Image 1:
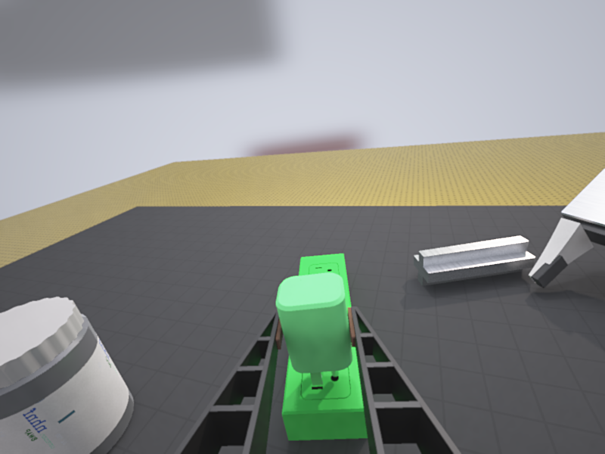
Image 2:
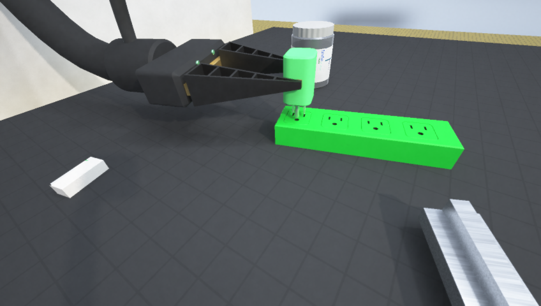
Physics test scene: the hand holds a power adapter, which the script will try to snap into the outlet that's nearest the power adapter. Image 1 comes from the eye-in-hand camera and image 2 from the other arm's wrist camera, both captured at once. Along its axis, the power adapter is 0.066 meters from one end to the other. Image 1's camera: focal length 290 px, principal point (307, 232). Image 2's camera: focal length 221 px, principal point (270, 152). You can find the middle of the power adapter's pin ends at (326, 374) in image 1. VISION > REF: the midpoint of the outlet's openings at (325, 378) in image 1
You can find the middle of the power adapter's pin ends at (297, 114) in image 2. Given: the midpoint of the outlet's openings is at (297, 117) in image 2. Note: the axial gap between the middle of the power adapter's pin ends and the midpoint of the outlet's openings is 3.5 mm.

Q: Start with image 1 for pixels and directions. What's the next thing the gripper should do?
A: Shift the power adapter 0.7 mm to the left. Then slide it straight in.
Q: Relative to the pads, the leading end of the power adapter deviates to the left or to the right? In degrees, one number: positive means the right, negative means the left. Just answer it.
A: 5
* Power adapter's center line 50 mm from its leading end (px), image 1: (314, 311)
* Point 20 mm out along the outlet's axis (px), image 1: (322, 355)
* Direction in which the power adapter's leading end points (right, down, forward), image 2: [0.03, 0.79, 0.61]
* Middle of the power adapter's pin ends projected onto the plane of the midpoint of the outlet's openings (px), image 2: (297, 117)
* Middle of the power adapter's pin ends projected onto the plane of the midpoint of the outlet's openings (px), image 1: (326, 378)
